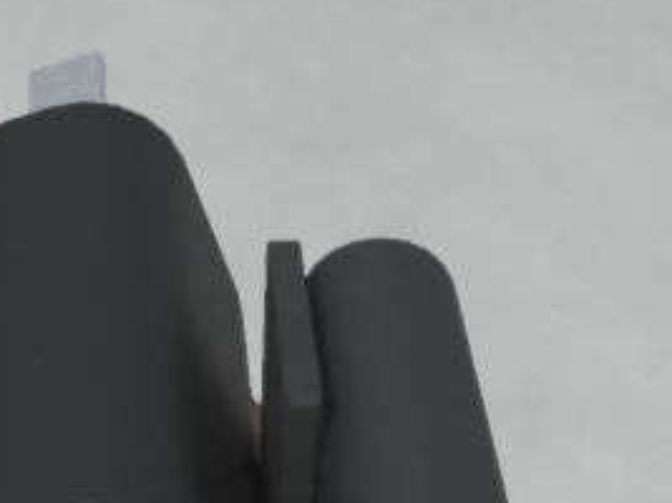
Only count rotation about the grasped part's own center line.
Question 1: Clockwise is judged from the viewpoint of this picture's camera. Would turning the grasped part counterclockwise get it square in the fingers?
No

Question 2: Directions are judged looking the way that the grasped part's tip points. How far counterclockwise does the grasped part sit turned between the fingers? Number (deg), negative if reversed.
20

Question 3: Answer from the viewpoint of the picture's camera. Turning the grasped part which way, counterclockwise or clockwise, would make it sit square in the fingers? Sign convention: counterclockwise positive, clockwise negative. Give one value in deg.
-20

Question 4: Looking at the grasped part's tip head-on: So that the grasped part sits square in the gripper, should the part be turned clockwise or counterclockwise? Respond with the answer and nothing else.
Counterclockwise
